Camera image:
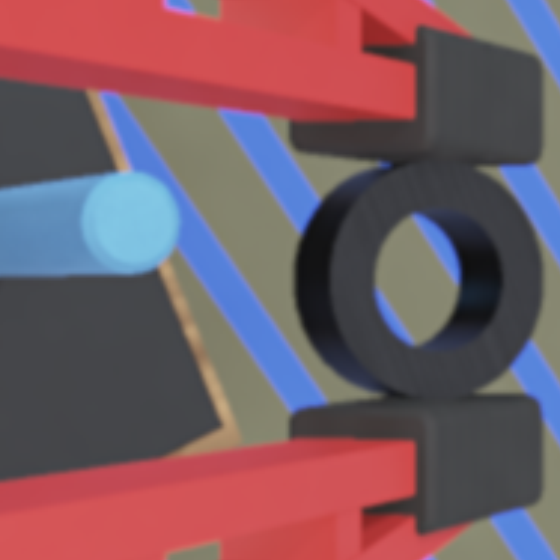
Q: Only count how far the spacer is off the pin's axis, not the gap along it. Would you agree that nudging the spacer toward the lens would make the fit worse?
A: No
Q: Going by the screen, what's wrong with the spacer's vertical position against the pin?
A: It's low
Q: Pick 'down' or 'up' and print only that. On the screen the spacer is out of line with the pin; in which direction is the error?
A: down
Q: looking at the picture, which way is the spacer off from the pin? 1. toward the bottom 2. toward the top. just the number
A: 1
